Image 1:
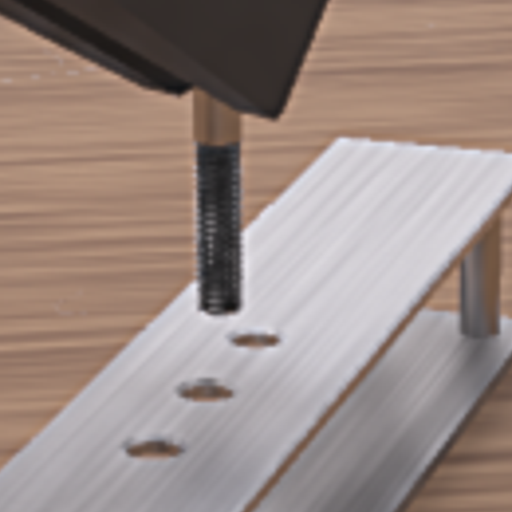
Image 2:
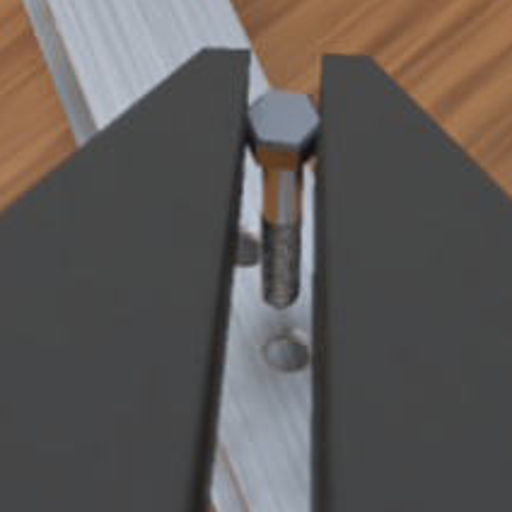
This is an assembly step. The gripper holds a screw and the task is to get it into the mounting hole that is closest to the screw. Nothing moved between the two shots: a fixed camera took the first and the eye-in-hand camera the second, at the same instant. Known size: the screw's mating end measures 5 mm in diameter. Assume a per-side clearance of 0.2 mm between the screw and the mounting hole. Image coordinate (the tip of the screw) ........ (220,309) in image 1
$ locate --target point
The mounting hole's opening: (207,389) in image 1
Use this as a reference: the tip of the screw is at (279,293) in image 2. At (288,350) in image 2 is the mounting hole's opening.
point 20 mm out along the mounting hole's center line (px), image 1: (205,200)
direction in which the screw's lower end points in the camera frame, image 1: [0.01, 0.96, 0.28]
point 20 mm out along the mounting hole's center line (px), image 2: (295,263)
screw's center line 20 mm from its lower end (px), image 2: (281,195)
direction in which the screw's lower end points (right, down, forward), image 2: [0.07, 0.62, 0.78]
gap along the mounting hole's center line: 7.2 mm
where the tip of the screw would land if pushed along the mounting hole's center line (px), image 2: (277,323)
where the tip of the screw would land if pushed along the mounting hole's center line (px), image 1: (220,376)
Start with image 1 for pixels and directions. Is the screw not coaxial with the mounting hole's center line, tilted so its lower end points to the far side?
no
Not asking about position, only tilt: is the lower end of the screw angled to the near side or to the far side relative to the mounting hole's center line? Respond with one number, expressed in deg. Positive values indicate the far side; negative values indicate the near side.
-2
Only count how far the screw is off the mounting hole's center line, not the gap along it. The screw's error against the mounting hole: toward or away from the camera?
Away
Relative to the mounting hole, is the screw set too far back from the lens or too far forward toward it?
Too far back from the lens, 3.8 mm.
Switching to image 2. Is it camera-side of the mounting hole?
No.
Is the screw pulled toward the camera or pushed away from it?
pushed
